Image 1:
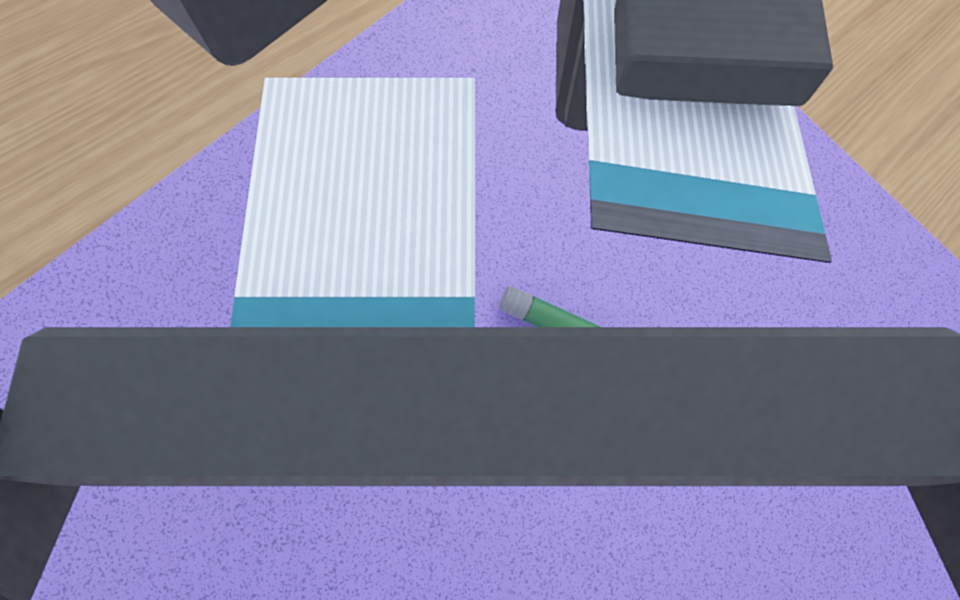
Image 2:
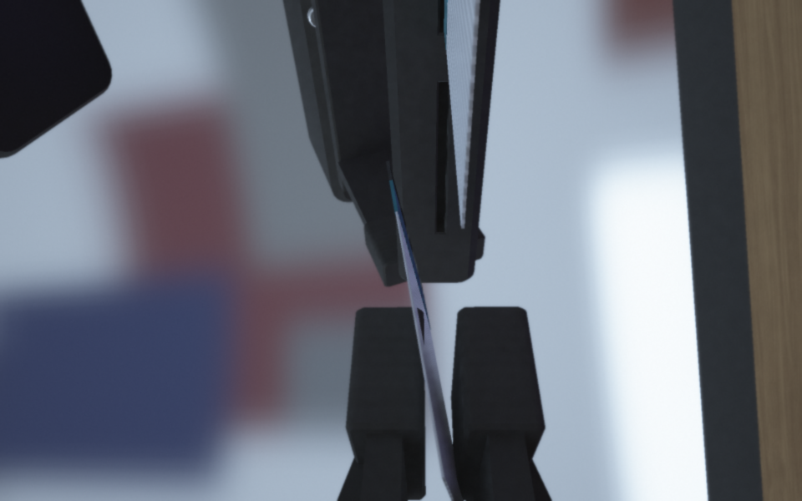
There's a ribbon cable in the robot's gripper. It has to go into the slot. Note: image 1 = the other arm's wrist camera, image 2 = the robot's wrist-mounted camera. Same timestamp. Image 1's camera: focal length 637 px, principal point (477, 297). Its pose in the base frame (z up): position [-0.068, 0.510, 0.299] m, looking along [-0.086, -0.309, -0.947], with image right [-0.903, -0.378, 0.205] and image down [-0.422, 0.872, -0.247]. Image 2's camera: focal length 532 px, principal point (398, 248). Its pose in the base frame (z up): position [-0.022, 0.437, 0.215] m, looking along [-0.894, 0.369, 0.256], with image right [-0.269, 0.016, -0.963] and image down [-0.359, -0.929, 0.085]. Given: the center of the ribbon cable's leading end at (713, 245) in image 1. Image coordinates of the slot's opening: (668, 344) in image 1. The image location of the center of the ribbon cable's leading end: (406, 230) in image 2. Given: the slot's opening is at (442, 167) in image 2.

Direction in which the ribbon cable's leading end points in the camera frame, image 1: [-0.06, 0.88, -0.48]
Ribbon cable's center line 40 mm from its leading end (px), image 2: (454, 490)
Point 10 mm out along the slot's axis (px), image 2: (444, 207)
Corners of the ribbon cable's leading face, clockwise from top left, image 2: (387, 165), (390, 165), (421, 280), (418, 280)
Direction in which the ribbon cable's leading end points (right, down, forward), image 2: [-0.13, -0.75, 0.65]
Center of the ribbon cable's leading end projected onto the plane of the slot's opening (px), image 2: (407, 189)
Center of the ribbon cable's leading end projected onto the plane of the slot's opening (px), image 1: (725, 329)

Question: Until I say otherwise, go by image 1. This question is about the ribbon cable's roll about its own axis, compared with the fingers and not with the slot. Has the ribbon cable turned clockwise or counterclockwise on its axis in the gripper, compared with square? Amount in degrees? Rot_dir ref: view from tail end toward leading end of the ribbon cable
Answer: Counterclockwise, 8°

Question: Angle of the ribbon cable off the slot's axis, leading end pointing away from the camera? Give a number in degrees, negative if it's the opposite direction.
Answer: -9

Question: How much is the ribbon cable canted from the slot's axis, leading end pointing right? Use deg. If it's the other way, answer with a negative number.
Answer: 0

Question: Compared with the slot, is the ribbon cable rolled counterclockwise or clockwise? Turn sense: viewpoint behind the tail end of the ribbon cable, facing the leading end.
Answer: Counterclockwise

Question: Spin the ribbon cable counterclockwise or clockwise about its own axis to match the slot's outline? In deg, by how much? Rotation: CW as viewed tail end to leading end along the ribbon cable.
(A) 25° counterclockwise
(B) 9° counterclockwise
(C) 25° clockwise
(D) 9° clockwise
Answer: D

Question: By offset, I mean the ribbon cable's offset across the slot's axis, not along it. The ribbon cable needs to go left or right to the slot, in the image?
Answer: Left

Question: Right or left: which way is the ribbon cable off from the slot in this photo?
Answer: It's off to the right.

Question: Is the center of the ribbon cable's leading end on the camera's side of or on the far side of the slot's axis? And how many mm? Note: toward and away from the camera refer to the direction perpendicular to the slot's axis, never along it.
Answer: Camera's side, 4.1 mm

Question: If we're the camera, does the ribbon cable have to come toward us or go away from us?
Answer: away from us

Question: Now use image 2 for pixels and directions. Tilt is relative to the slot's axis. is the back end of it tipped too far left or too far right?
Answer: right

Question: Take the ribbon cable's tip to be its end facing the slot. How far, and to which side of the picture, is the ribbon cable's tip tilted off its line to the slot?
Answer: 8° to the left
